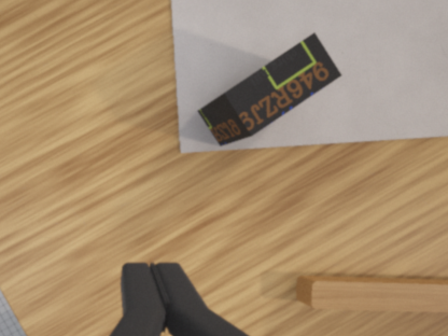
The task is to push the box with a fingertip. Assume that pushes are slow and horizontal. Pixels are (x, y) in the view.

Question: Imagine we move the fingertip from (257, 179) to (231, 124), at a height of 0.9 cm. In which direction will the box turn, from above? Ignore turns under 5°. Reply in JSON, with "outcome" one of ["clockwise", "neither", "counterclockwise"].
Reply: {"outcome": "clockwise"}
